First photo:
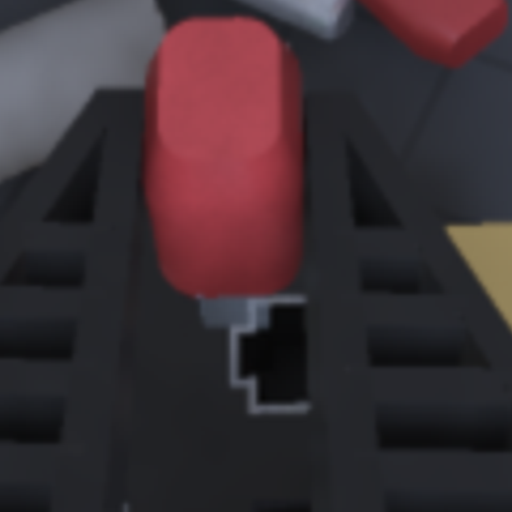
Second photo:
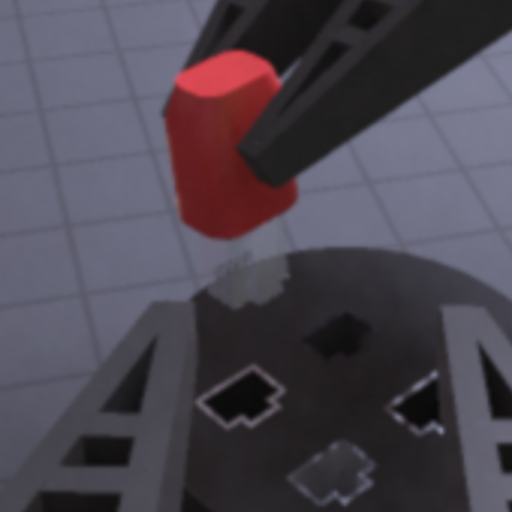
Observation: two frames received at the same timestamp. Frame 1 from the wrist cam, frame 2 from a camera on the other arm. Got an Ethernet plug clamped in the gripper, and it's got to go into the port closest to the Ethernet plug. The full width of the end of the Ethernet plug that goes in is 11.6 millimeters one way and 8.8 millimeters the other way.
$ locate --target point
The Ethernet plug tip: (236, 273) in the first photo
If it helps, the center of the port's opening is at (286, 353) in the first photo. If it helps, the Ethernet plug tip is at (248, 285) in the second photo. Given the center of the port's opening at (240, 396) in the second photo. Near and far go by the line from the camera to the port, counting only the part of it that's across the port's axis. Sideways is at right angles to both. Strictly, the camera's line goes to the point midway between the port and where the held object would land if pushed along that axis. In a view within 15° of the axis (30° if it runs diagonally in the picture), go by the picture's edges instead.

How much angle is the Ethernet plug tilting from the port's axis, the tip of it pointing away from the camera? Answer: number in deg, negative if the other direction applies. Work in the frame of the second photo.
-4

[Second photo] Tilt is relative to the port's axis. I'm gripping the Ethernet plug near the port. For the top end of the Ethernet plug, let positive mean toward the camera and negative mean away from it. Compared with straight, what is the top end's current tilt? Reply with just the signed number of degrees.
-4

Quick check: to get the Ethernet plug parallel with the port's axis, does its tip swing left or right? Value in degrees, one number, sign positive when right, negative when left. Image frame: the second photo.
-6

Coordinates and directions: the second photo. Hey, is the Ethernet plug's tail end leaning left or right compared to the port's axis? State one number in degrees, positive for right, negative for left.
-6

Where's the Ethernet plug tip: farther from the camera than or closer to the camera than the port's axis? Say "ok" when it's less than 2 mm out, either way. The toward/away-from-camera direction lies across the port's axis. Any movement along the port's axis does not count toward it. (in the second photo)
ok
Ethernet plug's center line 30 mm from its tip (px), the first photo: (223, 136)
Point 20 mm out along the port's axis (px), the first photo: (261, 292)
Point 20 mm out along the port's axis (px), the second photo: (240, 312)
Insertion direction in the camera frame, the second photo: [-0.04, 0.74, 0.67]
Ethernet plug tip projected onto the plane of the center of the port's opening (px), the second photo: (248, 400)
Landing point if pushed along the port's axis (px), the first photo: (273, 356)
